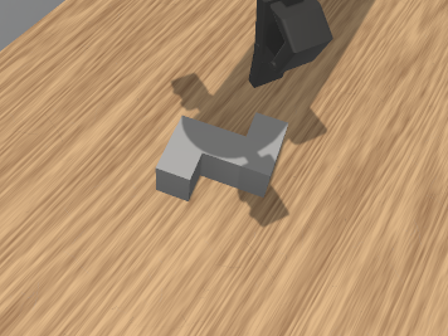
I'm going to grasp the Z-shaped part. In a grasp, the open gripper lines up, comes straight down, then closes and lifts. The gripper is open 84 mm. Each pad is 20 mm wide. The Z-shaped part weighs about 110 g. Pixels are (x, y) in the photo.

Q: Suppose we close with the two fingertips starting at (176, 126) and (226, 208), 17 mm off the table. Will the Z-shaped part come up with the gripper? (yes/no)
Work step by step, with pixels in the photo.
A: Way in: clear.
The fingers overlap it by 17 mm from their tips.
Width at the pads: 52 mm
Once gripped, the pads press on it about 20° from head-on.
Weight: about 110 g
Center of mass: (222, 156), 24 mm horizontally from the middle of where it's gripped
The pads can hold that.
Answer: yes
